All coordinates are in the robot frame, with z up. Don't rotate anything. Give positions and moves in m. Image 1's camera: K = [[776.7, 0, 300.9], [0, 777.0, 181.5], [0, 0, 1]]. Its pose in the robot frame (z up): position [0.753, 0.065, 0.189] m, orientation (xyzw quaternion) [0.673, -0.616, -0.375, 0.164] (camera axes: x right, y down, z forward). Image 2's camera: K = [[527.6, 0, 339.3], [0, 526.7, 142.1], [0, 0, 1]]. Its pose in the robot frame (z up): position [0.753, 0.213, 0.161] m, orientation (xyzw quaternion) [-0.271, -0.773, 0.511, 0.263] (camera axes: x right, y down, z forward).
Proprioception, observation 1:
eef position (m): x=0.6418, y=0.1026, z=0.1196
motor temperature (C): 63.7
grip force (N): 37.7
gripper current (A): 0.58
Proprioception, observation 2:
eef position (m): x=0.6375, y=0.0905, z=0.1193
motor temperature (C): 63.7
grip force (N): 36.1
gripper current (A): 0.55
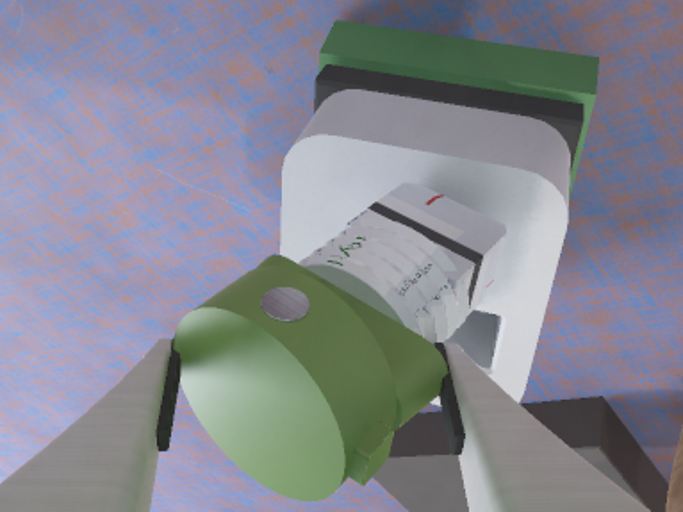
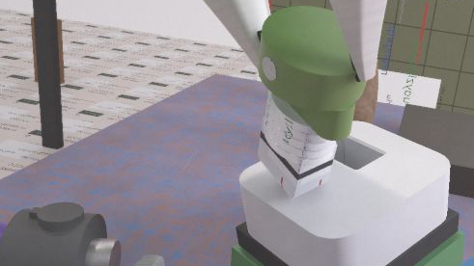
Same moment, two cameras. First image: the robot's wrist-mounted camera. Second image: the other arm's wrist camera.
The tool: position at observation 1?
x=0.6418, y=0.1026, z=0.1196

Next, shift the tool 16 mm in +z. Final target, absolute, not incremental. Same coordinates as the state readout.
x=0.6375, y=0.0905, z=0.1353

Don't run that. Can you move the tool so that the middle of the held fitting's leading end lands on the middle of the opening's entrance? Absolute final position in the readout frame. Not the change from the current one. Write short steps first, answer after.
Now at x=0.6375, y=0.0905, z=0.1193
Move by x=-0.0325, y=-0.0009, z=0.0040
x: 0.6375 - 0.0325 = 0.6050
y: 0.0905 - 0.0009 = 0.0896
z: 0.1193 + 0.0040 = 0.1233
=> x=0.6050, y=0.0896, z=0.1233
